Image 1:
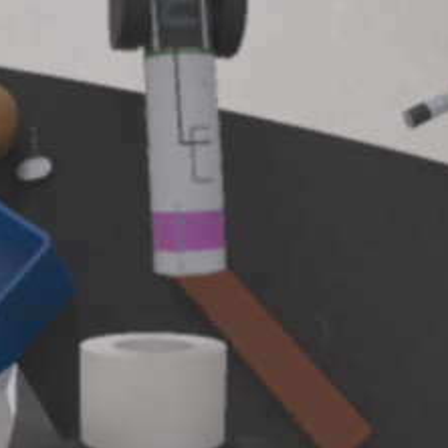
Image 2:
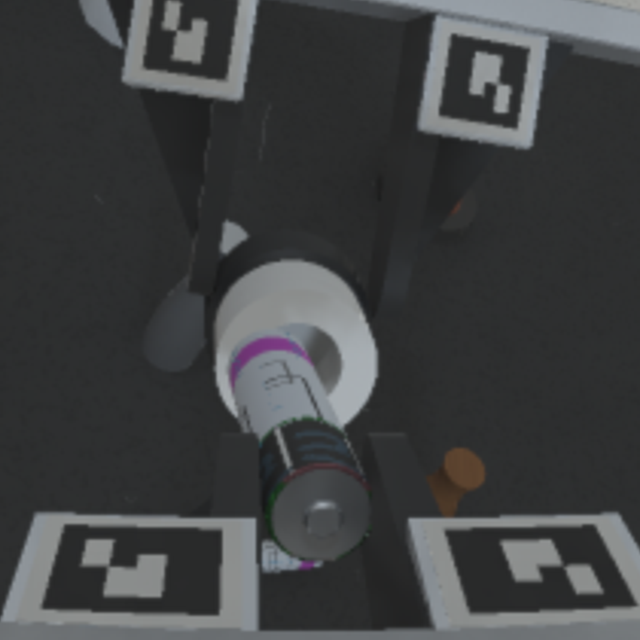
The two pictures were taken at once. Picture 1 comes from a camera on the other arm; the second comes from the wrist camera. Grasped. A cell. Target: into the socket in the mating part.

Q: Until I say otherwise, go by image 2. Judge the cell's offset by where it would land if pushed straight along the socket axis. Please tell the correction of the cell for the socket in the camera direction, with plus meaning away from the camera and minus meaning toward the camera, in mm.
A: +5.0 mm
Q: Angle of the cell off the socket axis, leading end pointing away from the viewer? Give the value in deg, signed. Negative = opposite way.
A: 1
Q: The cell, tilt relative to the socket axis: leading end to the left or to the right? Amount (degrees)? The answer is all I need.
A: left, 4°
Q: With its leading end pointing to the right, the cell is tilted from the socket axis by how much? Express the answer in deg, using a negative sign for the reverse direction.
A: -4
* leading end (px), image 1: [190, 271]
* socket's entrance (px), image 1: [153, 344]
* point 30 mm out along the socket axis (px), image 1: [154, 148]
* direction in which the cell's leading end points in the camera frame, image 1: [0.06, 0.99, 0.15]
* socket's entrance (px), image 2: [296, 366]
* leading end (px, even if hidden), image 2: [268, 367]
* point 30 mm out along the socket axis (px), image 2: [315, 457]
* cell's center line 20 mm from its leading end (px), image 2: [288, 424]
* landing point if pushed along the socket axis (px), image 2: [263, 338]
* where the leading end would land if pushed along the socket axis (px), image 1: [189, 348]
